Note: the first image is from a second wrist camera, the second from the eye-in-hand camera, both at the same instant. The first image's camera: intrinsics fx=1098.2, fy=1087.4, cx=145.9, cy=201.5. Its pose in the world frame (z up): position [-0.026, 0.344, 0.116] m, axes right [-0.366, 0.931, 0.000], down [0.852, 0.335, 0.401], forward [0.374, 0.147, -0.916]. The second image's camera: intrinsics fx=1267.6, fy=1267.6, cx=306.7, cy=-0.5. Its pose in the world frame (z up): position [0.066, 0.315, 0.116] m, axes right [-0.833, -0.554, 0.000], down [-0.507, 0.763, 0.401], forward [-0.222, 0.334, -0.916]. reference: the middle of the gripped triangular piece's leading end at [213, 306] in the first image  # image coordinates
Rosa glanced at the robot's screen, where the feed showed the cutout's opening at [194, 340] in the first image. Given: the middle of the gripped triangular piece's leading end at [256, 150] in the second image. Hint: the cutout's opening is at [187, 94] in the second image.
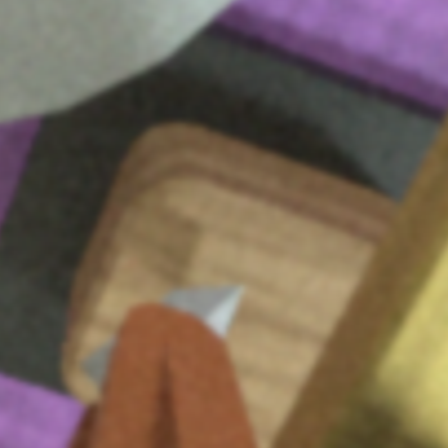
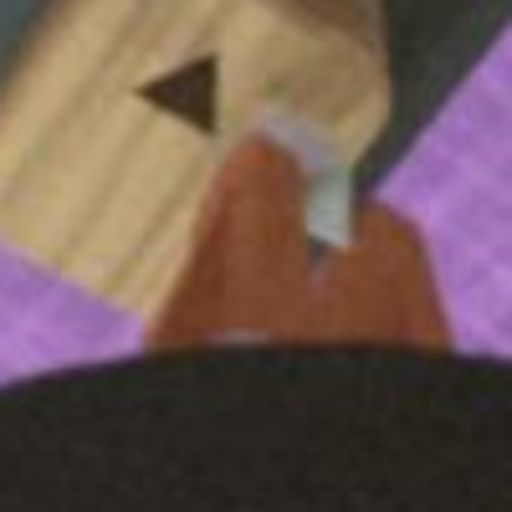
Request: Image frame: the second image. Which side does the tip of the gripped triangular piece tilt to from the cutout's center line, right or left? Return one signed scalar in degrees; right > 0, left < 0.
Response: -11
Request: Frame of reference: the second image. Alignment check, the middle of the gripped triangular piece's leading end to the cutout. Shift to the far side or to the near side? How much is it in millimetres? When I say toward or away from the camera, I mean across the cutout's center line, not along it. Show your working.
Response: The second image: tip at [256, 150], cutout at [187, 94]
The first image: tip at [213, 306], cutout at [194, 340]
Let g be the gap along the axis, d the offset away from the second image's camera, and s the offset to the right in the second image
s ≈ 8.1 mm
In the second image it looks 4.6 mm out along the axis: 0.48 g + 0.88 d - 0.05 s = 4.6
In the first image it looks 2.6 mm across the axis (right is positive): 1.0 d + 0.01 s = 2.6
Solving: g = 5.8 mm, d = 2.5 mm
=> Near side, 2.5 mm
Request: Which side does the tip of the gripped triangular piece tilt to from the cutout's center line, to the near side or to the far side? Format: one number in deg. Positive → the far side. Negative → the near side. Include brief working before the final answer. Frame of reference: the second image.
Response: Tip at [256, 150]
20 mm back along its center line: [301, 187]
If it were straight, that would be at [248, 261]
The difference has a component of 68.5 px to the near side
At about 9.22 px/mm, that's 68.5 / 9.22 = 7.4 mm
Its tail end leans asin(7.4 / 20) = 22° that way, so its tip points to the far side
=> 22
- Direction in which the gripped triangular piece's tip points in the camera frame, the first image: [0.38, -0.21, 0.90]
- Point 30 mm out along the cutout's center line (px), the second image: [158, 254]
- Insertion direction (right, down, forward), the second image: [0.00, -0.40, 0.92]
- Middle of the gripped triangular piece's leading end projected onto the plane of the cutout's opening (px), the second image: [258, 123]
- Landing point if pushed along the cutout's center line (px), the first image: [210, 284]
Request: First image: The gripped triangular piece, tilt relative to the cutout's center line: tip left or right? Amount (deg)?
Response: Can't tell exactly from this view: probably between 15° right and 44° right. A closer look or another angle would help.
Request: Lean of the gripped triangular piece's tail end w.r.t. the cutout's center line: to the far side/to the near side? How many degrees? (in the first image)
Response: Hard to tell from this view: probably between 18° to the near side and 11° to the far side. A closer look or another angle would help.
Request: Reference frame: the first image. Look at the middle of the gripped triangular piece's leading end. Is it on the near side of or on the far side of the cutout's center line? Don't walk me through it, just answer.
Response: Near side
